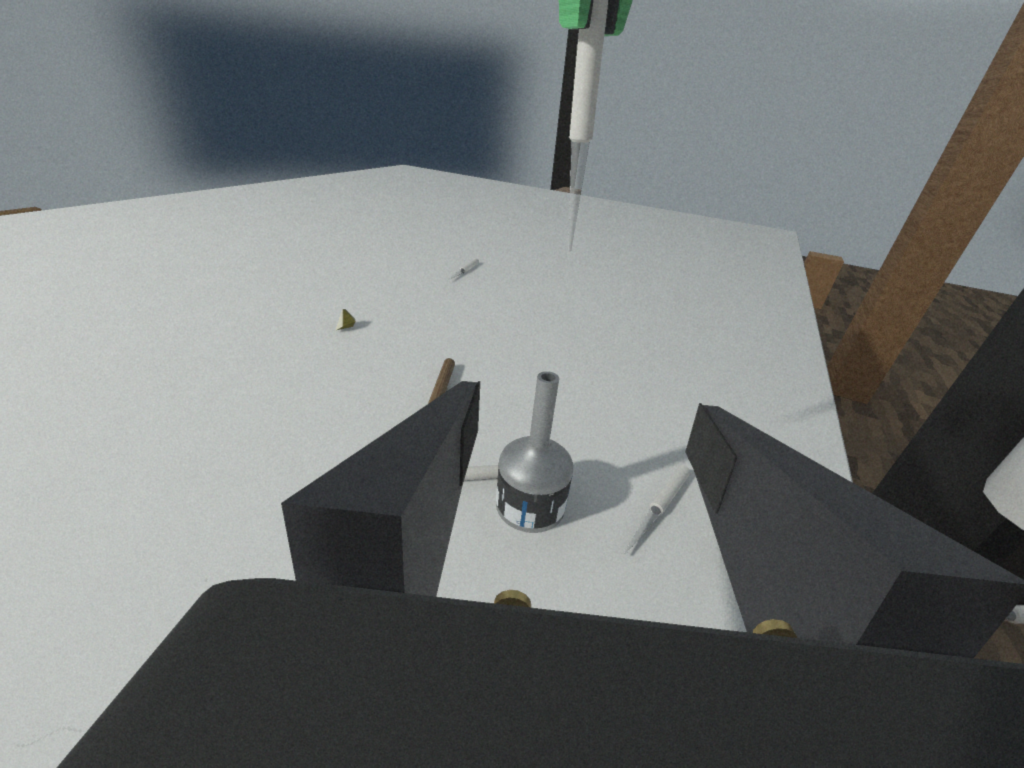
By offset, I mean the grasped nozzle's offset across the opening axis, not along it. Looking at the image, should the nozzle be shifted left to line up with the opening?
Yes
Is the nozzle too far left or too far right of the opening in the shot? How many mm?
Right, 1.4 mm
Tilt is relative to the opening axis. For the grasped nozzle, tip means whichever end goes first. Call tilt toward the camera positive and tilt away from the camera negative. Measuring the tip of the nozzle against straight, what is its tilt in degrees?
-2°
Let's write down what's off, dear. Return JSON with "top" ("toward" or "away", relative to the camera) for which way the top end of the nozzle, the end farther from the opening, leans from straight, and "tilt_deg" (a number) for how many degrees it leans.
{"top": "toward", "tilt_deg": 2}
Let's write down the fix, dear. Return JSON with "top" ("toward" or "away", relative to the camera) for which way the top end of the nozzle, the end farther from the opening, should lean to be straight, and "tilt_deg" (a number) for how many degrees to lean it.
{"top": "away", "tilt_deg": 2}
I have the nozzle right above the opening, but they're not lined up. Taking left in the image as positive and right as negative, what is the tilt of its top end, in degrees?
3°
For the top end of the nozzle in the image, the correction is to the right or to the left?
right
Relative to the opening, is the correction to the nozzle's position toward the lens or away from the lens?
Toward the lens
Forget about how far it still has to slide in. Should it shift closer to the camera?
Yes
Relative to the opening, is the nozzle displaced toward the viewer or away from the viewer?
Away from the viewer
